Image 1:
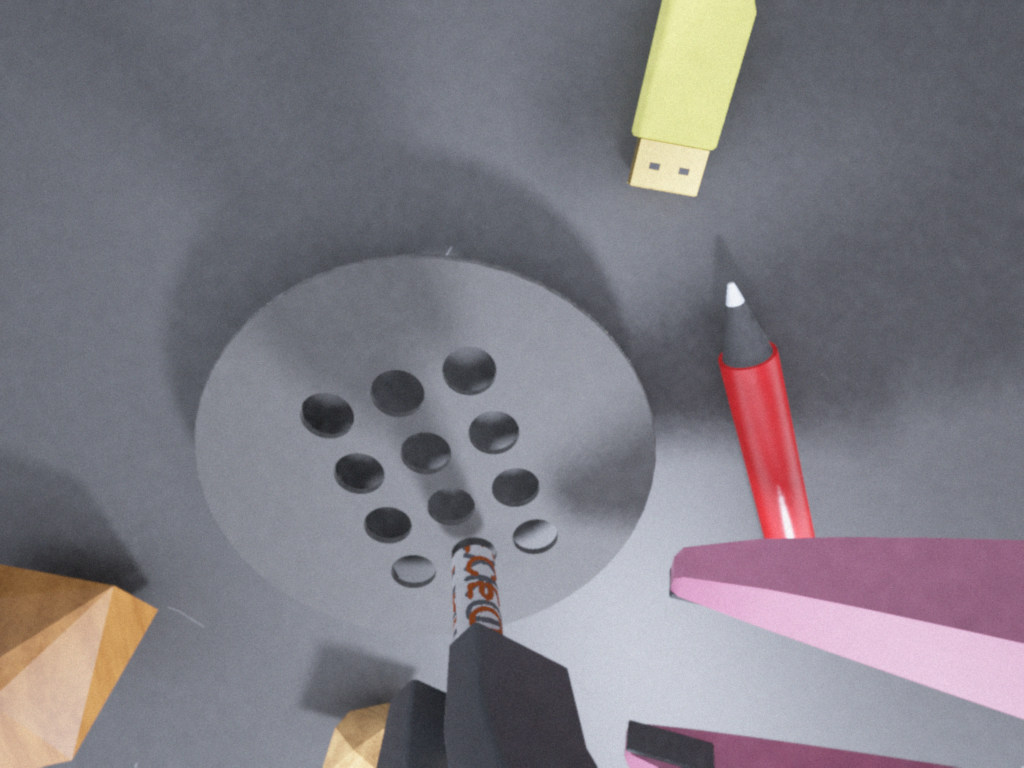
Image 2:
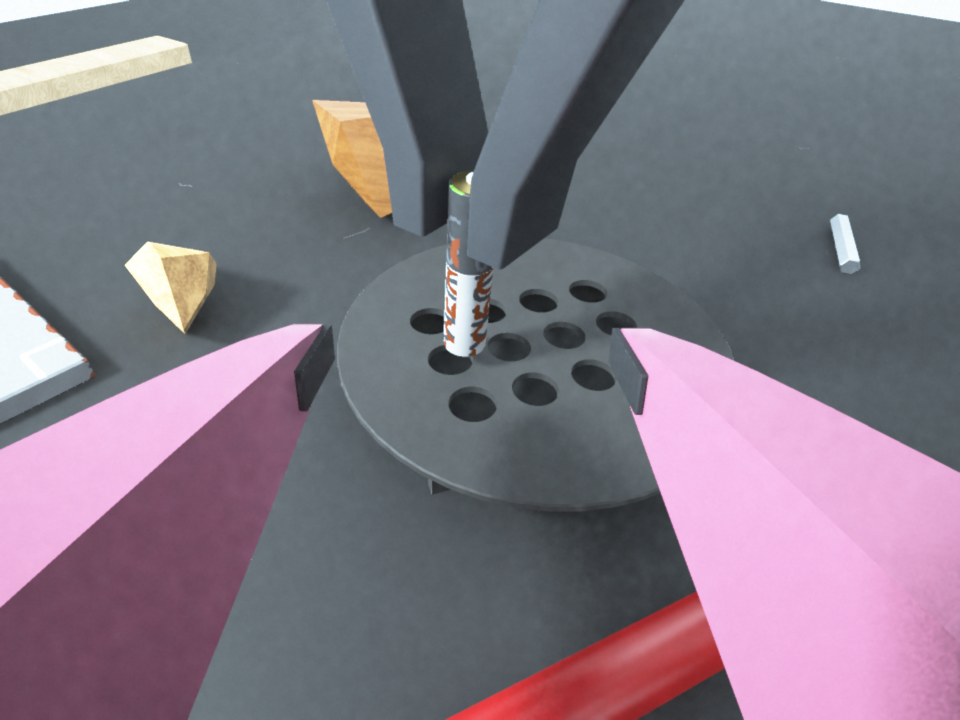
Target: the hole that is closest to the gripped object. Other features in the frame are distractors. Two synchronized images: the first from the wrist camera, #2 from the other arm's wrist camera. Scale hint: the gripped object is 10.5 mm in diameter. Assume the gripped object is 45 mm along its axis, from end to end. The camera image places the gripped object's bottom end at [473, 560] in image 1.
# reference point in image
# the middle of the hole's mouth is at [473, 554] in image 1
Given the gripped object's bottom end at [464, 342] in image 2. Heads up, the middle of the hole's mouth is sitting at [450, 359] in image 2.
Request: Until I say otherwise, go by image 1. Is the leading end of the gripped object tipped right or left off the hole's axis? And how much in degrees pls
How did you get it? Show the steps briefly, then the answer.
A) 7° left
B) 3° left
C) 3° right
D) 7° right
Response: Leading end at [473, 560]
10 mm back along its center line: [475, 592]
If it were straight, that would be at [472, 592]
The difference has a component of 2.5 px right
At about 4.39 px/mm, that's 2.5 / 4.39 = 0.6 mm
Its tail end leans asin(0.6 / 10) = 3° that way, so its leading end points left
So: B
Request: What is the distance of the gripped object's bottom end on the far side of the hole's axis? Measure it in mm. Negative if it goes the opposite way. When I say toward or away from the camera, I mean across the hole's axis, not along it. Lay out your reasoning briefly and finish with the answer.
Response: Image 1: leading end at [473, 560], hole at [473, 554]
Image 2: leading end at [464, 342], hole at [450, 359]
Let g be the gap along the axis, d the offset away from image 1's camera, and s the offset to the right in image 1
s ≈ -0.2 mm
In image 1 it looks 1.4 mm out along the axis: 0.69 g + 0.72 d = 1.4
In image 2 it looks 3.5 mm across the axis (right is positive): -1.0 d = 3.5
Solving: g = 5.7 mm, d = -3.5 mm
So: -3.5
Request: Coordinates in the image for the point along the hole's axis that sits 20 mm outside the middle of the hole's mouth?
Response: [473, 619]
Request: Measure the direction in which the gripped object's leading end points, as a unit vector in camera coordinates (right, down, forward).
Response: [-0.12, -0.44, 0.89]
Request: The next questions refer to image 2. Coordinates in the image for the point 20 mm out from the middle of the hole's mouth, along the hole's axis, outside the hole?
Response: [452, 295]
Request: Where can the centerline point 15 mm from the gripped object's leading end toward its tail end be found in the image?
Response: [467, 296]
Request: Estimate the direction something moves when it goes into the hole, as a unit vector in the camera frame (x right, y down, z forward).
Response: [-0.06, 0.74, 0.67]
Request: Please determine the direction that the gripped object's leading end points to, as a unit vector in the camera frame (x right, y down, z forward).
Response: [-0.07, 0.70, 0.71]
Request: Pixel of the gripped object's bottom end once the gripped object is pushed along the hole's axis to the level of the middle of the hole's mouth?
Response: [463, 359]
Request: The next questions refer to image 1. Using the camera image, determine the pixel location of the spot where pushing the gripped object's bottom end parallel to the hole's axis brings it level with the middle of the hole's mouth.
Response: [473, 544]
